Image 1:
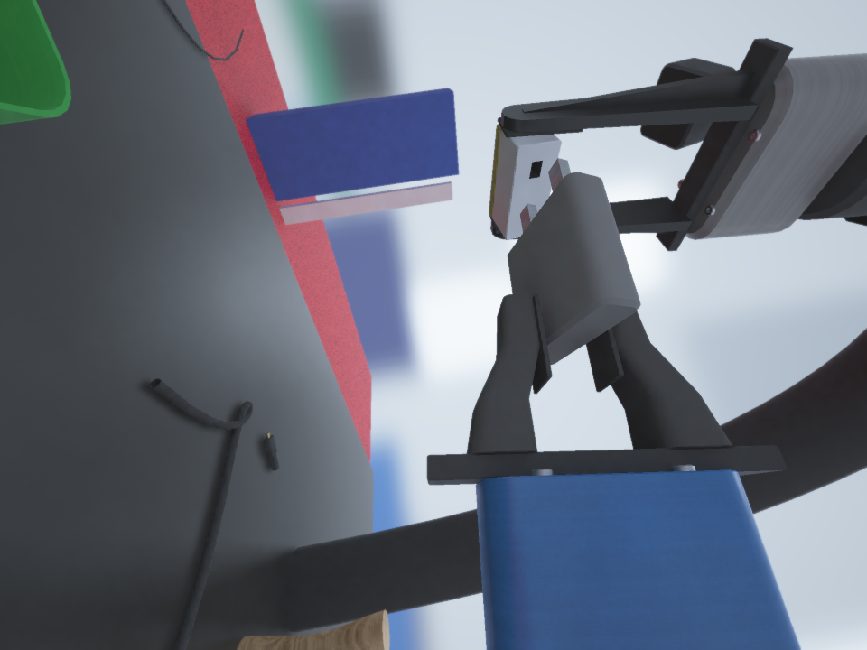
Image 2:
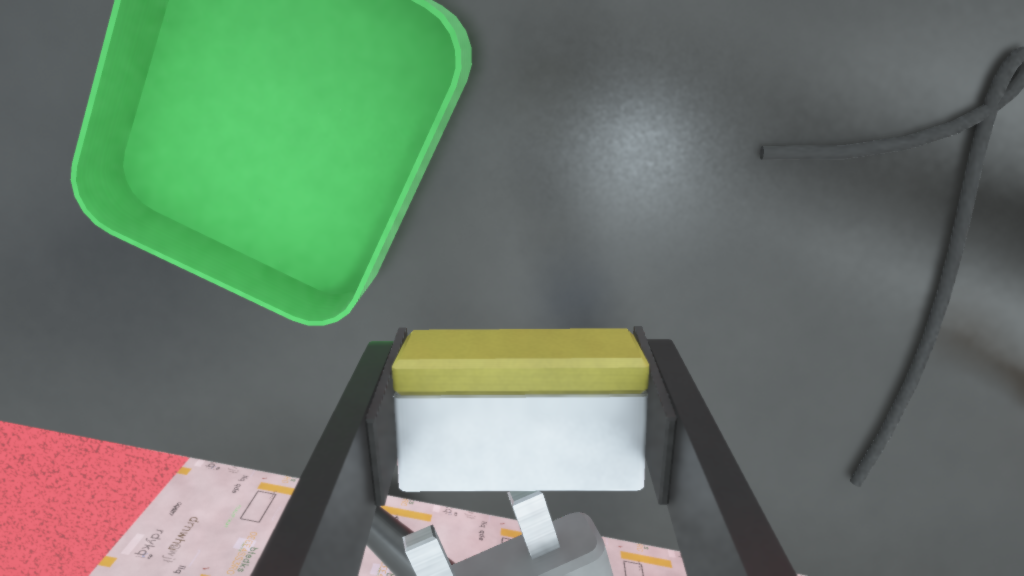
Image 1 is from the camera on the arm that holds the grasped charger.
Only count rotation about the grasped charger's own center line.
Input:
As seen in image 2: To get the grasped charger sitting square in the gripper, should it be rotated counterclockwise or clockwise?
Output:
Clockwise

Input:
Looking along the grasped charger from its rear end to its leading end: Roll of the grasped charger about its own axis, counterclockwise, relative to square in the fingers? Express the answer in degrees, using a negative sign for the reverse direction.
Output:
-16
